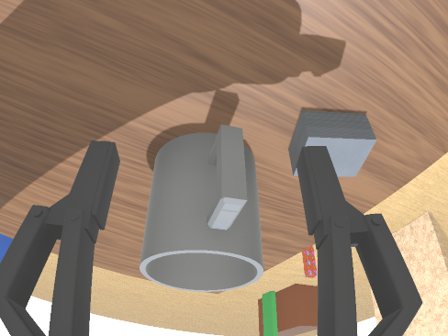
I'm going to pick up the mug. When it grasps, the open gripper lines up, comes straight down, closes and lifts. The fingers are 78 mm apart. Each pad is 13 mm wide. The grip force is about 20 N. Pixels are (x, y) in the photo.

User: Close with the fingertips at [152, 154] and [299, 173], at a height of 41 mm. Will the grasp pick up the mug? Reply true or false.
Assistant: true
